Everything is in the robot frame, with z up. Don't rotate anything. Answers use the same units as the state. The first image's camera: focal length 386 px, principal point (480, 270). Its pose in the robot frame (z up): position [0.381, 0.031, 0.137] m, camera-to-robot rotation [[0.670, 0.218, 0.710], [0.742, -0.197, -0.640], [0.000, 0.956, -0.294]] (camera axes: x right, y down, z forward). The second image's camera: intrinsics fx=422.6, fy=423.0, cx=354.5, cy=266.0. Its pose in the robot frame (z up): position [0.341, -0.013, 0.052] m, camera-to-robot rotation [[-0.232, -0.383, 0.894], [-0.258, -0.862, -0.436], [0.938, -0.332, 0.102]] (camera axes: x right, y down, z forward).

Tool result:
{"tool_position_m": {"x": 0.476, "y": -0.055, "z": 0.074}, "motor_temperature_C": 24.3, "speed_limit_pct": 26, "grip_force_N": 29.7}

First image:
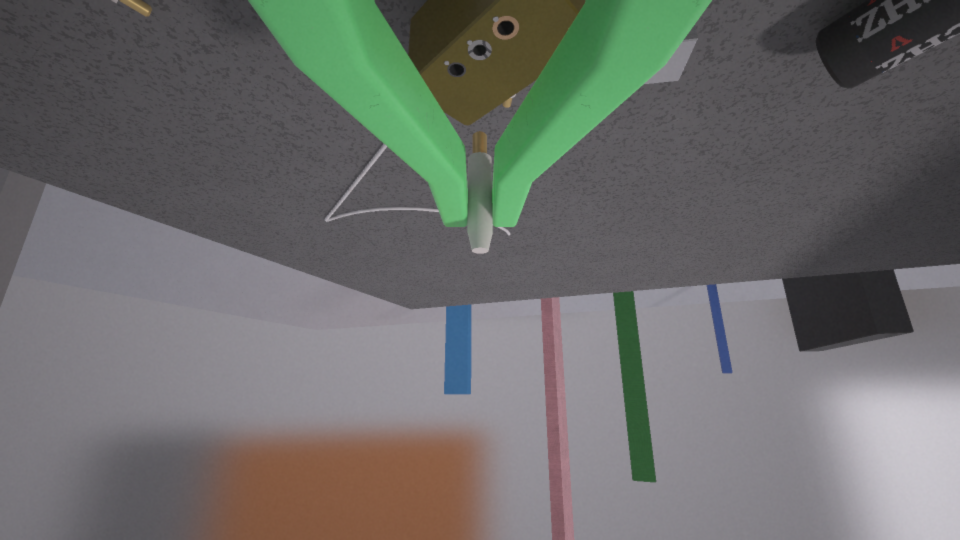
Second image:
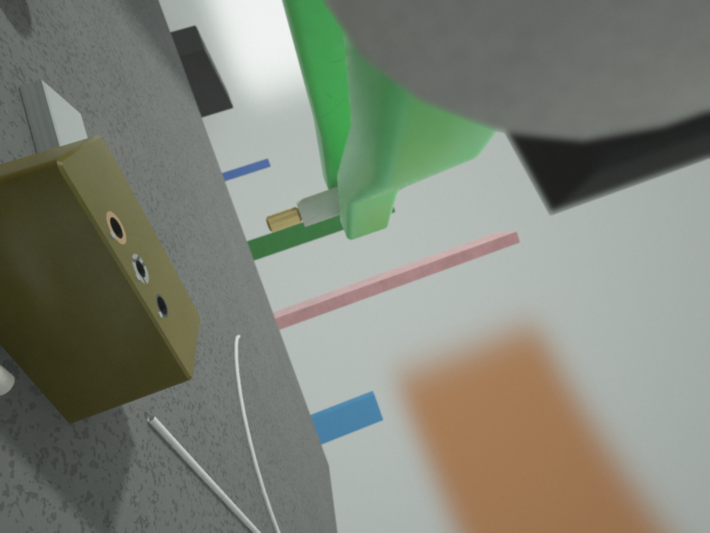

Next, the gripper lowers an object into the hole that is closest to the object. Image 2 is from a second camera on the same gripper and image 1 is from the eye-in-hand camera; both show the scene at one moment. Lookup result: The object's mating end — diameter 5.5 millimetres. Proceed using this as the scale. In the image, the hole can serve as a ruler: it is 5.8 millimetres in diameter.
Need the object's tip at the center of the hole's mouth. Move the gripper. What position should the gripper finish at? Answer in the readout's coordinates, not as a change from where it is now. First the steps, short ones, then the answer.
Now at {"x": 0.476, "y": -0.055, "z": 0.074}
Move by {"x": 0.001, "y": -0.001, "z": -0.042}
x: 0.476 + 0.001 = 0.477
y: -0.055 - 0.001 = -0.056
z: 0.074 - 0.042 = 0.032
=> {"x": 0.477, "y": -0.056, "z": 0.032}

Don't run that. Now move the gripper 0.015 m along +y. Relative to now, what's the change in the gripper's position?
{"x": 0.000, "y": 0.015, "z": 0.000}
